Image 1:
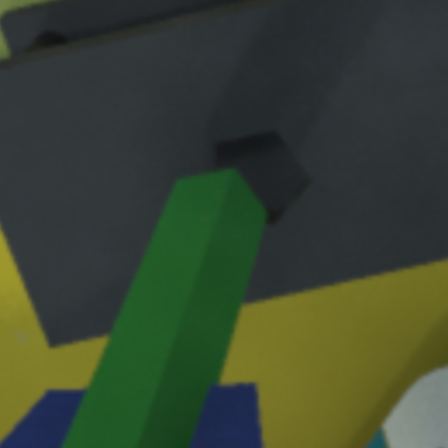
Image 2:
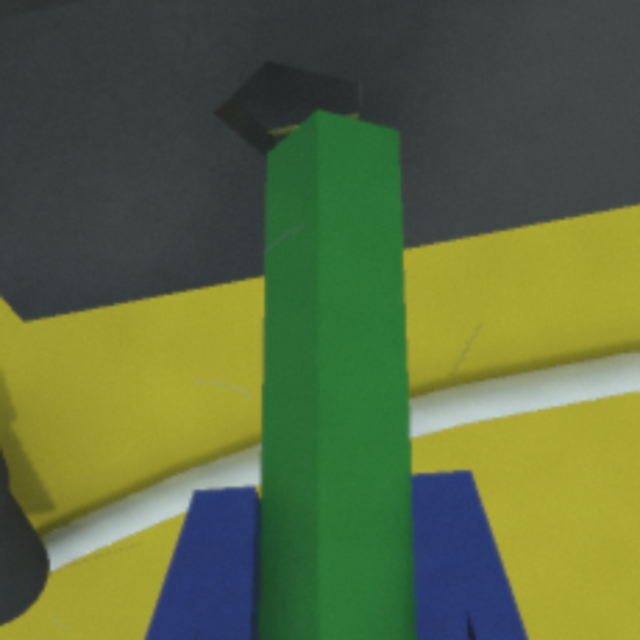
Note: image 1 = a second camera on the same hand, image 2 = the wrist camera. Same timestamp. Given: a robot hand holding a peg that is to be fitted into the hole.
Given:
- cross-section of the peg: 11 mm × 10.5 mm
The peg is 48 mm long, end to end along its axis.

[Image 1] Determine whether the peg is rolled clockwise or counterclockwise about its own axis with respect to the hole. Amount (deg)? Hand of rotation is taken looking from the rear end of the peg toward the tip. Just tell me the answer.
Clockwise, 2°
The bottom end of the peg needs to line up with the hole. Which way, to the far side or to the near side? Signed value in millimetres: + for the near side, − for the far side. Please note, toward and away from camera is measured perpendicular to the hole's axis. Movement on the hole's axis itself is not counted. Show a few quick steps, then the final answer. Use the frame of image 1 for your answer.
Image 1: tip at (218, 205), hole at (256, 177)
Image 2: tip at (338, 149), hole at (295, 115)
Let g be the gap along the axis, d the offset away from image 1's camera, and s the offset to the right in image 1
s ≈ -3.1 mm
In image 1 it looks 4.2 mm out along the axis: 0.51 g + 0.86 d + 0.02 s = 4.2
In image 2 it looks 2.7 mm out along the axis: 0.74 g - 0.66 d - 0.16 s = 2.7
Solving: g = 4.8 mm, d = 2.1 mm
So: +2.1
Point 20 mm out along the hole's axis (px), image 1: (226, 274)
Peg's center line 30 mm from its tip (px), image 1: (158, 374)
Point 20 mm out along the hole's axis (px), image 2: (293, 307)
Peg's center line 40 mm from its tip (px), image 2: (344, 590)
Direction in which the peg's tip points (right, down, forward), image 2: [-0.11, -0.83, 0.54]
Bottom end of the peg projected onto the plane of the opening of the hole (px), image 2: (338, 106)
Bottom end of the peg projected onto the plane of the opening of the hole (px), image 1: (226, 184)
